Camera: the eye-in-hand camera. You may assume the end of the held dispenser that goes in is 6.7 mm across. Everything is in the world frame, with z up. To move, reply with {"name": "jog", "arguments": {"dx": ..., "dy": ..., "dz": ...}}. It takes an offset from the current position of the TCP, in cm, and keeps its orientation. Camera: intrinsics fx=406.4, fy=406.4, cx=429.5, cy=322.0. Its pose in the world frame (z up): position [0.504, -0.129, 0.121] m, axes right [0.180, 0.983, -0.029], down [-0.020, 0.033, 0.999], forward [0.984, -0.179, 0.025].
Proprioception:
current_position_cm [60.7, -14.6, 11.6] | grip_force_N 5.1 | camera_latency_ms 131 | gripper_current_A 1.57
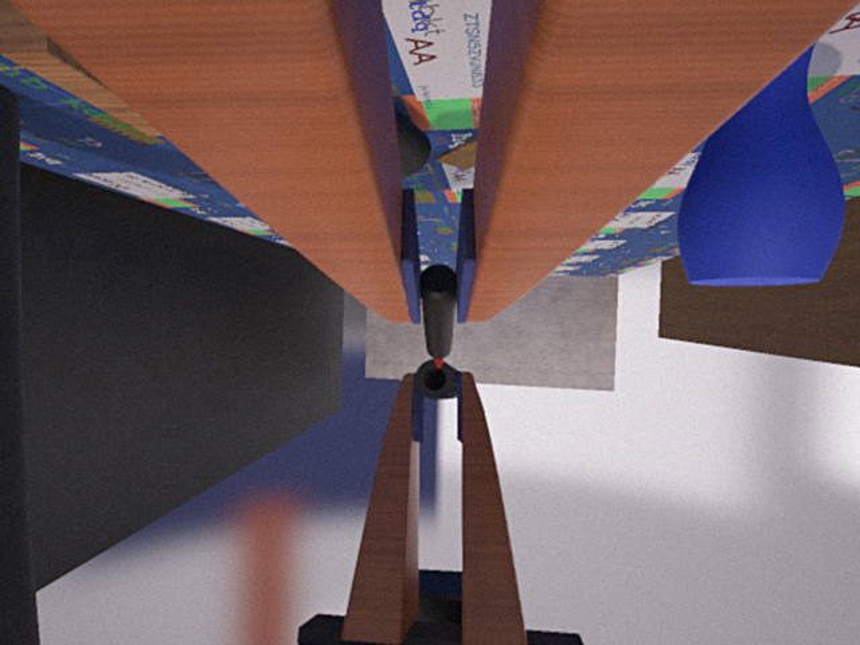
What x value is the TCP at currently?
60.7 cm
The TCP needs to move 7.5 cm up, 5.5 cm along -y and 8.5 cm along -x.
{"name": "jog", "arguments": {"dx": -8.5, "dy": -5.5, "dz": 7.5}}
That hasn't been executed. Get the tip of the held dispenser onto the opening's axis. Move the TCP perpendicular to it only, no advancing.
{"name": "jog", "arguments": {"dx": -0.1, "dy": -0.4, "dz": 0.5}}
